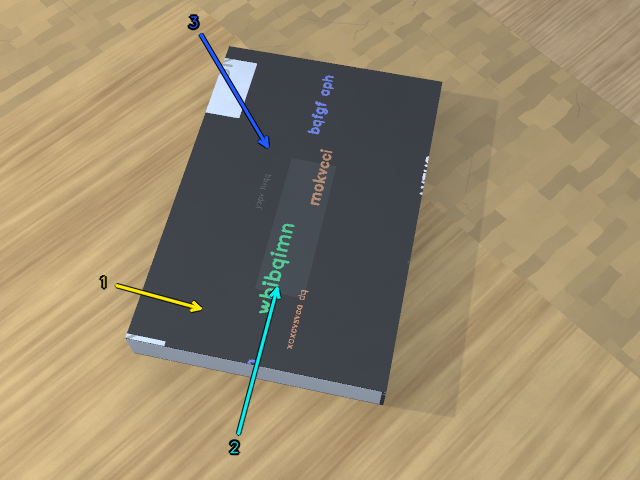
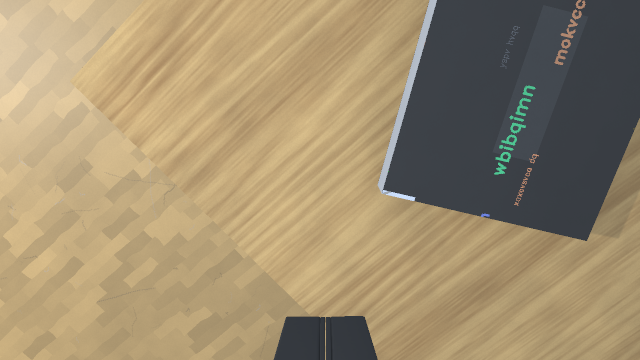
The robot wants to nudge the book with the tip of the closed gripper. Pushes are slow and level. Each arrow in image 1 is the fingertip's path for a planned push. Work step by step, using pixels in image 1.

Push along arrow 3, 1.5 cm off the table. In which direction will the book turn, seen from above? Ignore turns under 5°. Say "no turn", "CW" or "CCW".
Center of mass: (298, 208)
Path: (201, 34) to (267, 146)
Looking along the push, its line passes 0.2 cm left of the center of mass.
The fingertip meets that side 50° from head-on, so it slides along it, and the force ends up left of the center of mass.
That turns it clockwise.
Answer: CW
